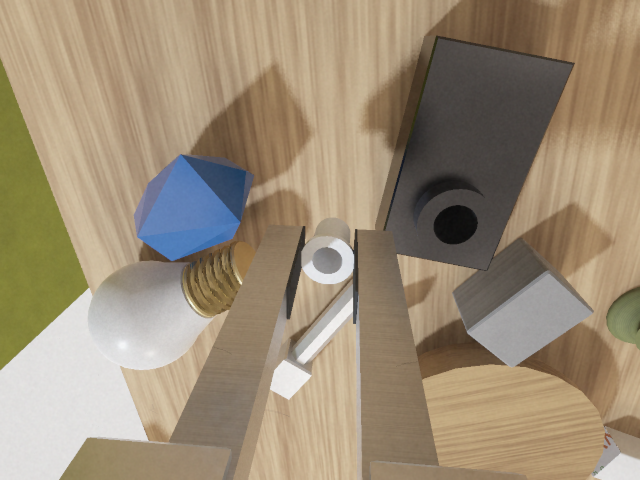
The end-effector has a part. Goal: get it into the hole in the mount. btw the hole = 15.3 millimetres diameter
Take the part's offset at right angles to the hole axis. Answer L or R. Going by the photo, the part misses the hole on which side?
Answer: L
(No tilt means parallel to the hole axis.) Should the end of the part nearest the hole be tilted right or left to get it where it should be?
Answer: left
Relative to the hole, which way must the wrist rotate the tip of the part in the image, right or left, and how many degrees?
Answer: Left, 2.2 degrees
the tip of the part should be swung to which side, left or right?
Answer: left
